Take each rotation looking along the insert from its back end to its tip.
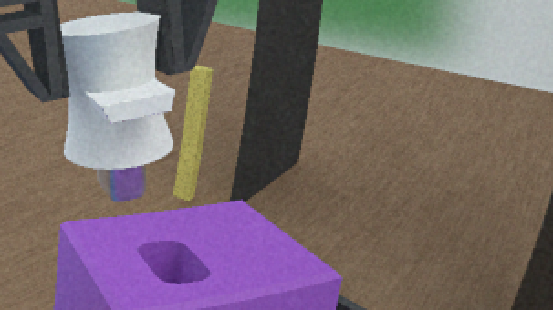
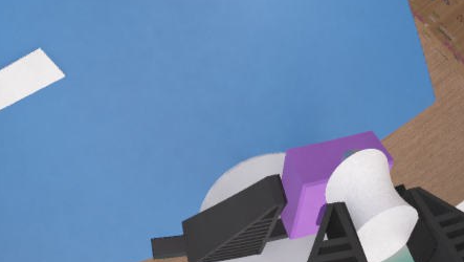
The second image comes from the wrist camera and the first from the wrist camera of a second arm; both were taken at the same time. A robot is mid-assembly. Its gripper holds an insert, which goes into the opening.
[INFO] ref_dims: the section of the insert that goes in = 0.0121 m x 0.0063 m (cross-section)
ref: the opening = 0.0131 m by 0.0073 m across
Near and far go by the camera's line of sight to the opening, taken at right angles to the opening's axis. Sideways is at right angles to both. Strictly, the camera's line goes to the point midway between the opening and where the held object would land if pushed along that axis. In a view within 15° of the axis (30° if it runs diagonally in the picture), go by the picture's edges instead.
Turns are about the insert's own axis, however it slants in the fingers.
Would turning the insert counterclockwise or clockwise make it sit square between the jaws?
counterclockwise
